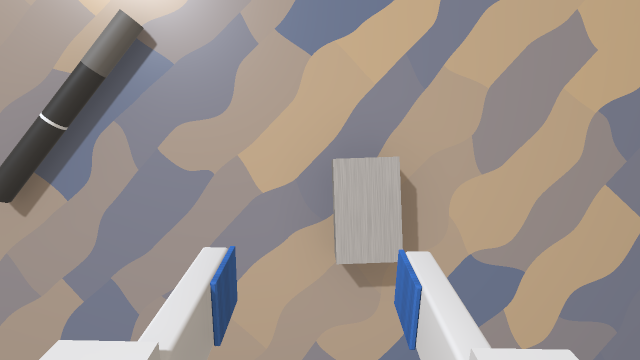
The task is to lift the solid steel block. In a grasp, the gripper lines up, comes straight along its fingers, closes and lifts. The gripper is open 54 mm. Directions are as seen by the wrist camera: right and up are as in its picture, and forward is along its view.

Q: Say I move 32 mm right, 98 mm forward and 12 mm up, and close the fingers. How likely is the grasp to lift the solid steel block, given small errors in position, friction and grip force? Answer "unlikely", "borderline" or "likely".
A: likely
